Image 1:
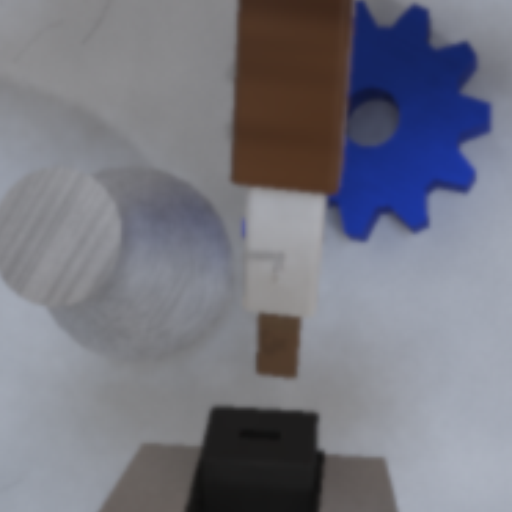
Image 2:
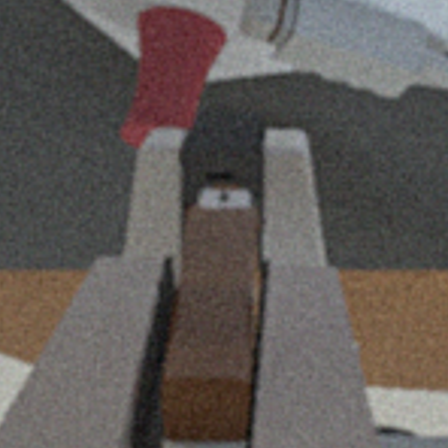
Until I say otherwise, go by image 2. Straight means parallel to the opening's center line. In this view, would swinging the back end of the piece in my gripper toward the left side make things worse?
No
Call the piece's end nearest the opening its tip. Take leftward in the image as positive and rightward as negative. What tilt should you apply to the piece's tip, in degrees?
-2°
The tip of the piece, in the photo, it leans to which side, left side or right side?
left
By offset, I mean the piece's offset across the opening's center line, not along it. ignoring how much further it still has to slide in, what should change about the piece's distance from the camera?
make it farther
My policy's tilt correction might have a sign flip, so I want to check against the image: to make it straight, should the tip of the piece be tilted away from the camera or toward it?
The tip should be tilted toward the camera.
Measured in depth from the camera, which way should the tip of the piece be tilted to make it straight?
Toward the camera
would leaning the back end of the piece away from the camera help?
yes
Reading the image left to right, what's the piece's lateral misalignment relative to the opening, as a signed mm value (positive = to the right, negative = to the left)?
+1.5 mm
